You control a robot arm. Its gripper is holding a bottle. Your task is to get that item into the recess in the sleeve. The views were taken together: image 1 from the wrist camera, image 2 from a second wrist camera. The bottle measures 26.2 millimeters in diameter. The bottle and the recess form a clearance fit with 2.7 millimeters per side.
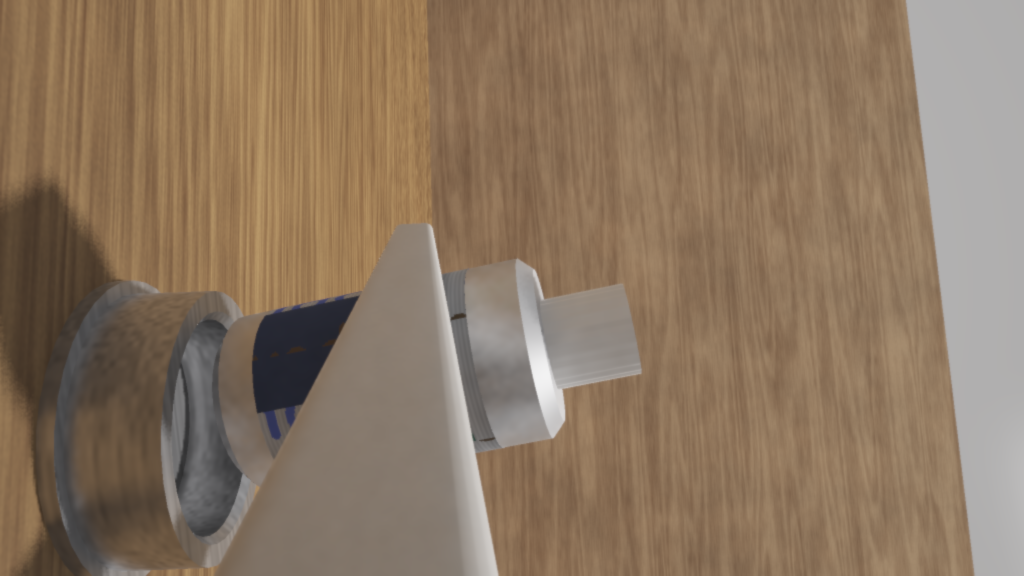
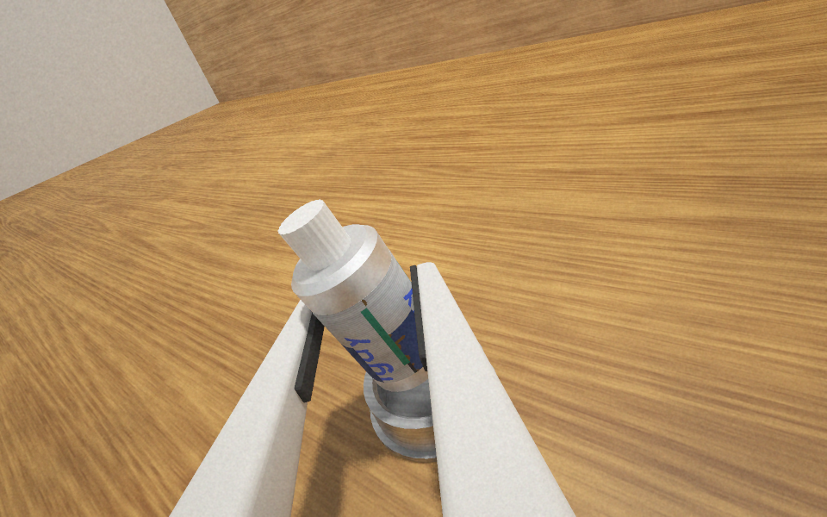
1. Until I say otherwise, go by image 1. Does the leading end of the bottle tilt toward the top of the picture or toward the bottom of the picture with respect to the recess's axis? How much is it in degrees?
down, 9°

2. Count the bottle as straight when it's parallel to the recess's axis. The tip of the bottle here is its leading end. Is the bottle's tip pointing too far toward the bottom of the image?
Yes

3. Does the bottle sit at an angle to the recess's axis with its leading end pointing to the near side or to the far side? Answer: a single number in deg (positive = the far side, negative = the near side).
+8

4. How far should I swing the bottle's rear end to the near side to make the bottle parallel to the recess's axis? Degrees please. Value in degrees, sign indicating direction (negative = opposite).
-8

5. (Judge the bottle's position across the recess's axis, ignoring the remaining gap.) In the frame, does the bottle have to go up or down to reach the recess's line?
It has to go down in the frame.

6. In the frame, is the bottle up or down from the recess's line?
It's up from the line in the frame.

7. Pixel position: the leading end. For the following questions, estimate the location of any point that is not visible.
[250, 404]

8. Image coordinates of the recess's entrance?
[220, 425]

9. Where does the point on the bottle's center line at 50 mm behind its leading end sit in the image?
[578, 338]

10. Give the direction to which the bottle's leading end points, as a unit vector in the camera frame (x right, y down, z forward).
[-0.97, 0.20, 0.10]

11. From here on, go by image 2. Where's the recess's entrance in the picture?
[423, 370]

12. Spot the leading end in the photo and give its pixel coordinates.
[412, 357]

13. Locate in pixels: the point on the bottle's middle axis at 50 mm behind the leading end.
[319, 240]

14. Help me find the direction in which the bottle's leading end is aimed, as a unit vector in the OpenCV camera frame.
[0.46, 0.72, 0.52]

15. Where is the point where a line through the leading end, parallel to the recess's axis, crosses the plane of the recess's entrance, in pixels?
[416, 366]

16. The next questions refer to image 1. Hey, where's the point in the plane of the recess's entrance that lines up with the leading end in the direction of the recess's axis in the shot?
[221, 405]

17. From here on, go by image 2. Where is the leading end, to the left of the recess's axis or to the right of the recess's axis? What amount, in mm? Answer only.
left, 2 mm
